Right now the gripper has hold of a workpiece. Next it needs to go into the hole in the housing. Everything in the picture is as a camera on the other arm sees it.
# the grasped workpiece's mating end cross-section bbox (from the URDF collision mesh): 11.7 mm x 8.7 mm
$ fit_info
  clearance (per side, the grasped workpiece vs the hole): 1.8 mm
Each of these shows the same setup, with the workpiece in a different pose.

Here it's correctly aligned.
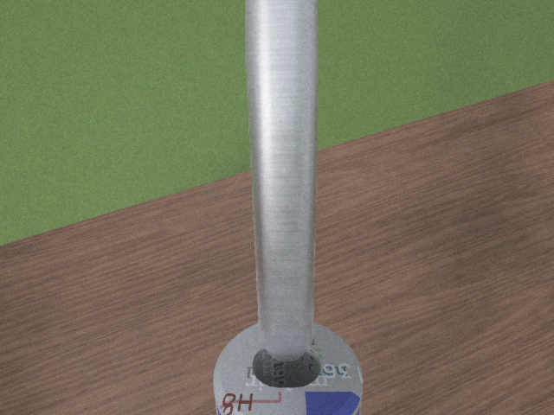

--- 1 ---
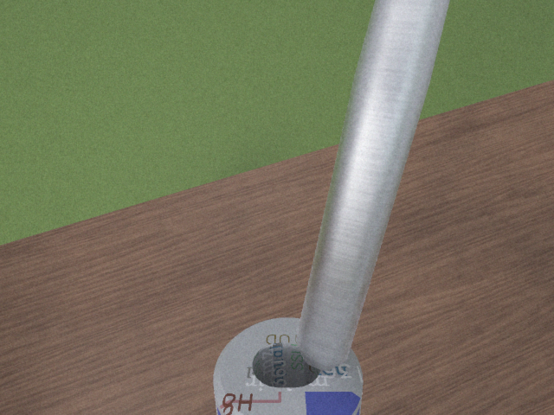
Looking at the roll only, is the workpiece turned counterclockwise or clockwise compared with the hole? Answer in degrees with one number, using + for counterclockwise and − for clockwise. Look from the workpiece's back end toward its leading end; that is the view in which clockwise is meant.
-17

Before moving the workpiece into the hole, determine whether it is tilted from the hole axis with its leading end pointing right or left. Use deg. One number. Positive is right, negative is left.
-10
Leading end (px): (318, 359)
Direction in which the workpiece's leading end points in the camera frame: [-0.16, 0.94, 0.30]

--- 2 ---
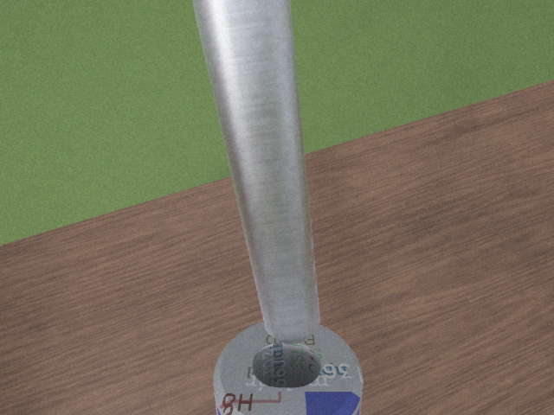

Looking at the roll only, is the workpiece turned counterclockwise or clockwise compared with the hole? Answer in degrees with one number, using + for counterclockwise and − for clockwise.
4

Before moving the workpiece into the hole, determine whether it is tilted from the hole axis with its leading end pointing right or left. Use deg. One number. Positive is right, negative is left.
6

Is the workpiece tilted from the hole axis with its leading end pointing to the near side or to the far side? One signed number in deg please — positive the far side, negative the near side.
10
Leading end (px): (294, 333)
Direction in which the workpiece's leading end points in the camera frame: [0.13, 0.88, 0.46]

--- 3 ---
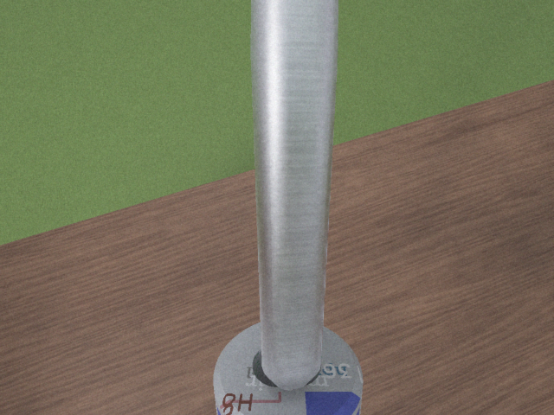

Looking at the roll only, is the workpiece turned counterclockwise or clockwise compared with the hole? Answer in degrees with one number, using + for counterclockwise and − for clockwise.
11

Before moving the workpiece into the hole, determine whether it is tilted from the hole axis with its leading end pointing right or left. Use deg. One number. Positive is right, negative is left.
-1

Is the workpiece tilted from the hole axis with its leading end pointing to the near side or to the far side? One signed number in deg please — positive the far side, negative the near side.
2
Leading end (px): (291, 377)
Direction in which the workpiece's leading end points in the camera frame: [0.01, 0.94, 0.33]

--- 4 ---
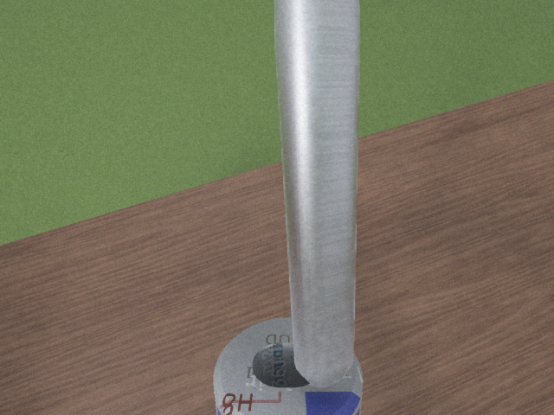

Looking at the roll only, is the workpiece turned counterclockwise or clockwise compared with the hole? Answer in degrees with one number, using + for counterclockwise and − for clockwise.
23

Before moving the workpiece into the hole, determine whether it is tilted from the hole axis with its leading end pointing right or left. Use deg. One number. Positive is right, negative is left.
3

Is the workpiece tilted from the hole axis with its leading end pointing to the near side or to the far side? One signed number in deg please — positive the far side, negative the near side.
1
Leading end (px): (324, 374)
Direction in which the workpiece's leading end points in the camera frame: [0.06, 0.95, 0.31]

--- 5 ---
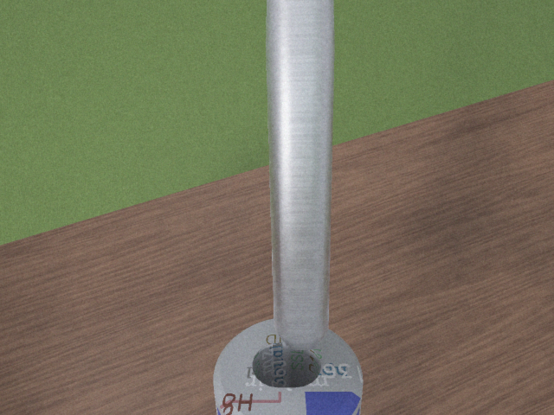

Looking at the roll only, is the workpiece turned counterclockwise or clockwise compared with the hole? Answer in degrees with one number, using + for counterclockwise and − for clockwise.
0

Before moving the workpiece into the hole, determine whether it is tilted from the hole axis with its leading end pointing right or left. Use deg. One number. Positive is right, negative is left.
0

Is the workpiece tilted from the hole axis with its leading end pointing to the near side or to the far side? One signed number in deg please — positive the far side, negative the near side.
-4
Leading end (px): (301, 341)
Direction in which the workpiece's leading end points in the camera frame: [0.02, 0.97, 0.23]

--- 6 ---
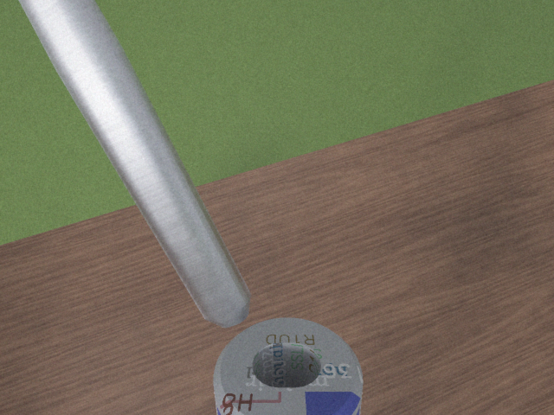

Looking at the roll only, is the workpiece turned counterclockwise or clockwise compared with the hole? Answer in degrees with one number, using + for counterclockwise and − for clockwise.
0

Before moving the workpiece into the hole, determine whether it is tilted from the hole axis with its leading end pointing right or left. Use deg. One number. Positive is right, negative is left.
22
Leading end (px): (234, 318)
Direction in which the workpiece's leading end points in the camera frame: [0.39, 0.88, 0.28]
